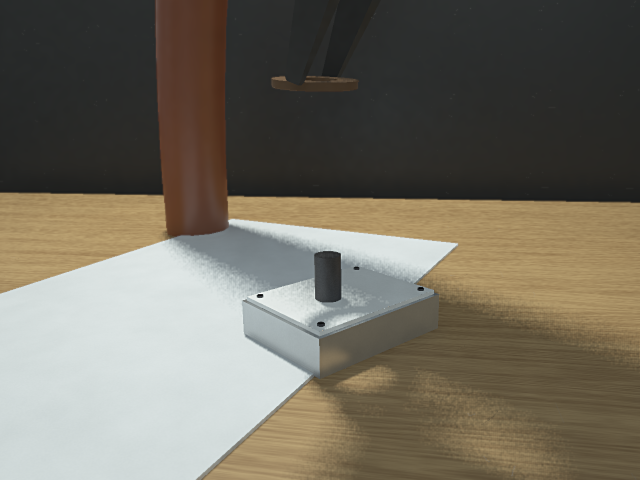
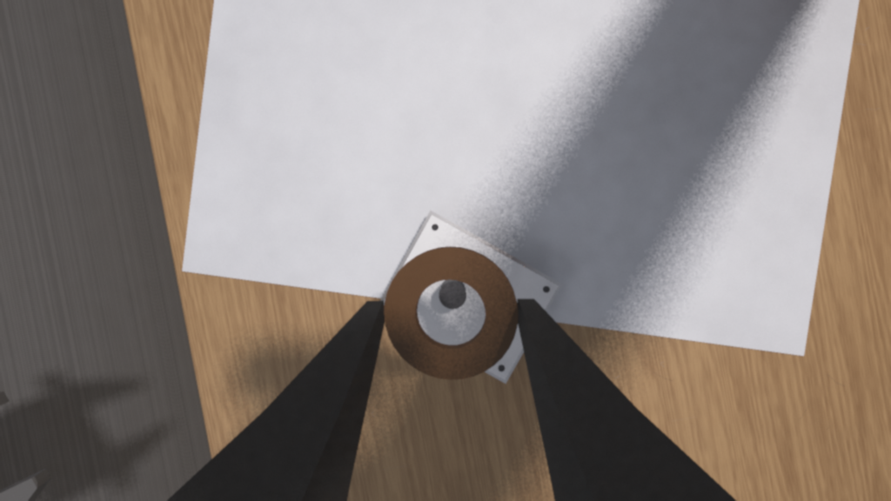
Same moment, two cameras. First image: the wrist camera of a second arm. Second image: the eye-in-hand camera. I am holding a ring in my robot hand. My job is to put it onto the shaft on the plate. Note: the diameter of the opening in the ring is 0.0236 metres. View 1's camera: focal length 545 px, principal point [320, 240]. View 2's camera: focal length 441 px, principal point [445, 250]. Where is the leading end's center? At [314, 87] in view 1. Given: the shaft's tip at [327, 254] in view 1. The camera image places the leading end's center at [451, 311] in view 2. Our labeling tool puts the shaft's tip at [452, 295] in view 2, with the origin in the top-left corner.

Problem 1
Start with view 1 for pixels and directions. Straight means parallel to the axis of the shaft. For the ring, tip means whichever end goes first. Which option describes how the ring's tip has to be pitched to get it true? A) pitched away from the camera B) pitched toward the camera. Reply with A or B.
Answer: B

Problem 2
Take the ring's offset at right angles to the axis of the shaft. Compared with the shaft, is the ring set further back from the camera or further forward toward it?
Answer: Further back

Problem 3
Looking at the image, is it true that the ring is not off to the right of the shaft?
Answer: Yes

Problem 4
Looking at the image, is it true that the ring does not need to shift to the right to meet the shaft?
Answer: No

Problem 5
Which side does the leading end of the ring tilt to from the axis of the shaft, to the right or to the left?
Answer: left

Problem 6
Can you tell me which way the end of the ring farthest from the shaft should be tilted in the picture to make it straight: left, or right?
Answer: Left
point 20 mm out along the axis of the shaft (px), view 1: [327, 219]
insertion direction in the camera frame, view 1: [0.02, 0.97, 0.25]
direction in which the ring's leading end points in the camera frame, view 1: [-0.02, 0.94, 0.35]
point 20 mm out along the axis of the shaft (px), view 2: [452, 300]
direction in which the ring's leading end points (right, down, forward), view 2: [0.10, -0.10, 0.99]
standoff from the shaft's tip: 9.1 cm
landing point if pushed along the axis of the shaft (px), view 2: [452, 285]
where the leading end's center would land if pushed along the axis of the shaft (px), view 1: [318, 253]
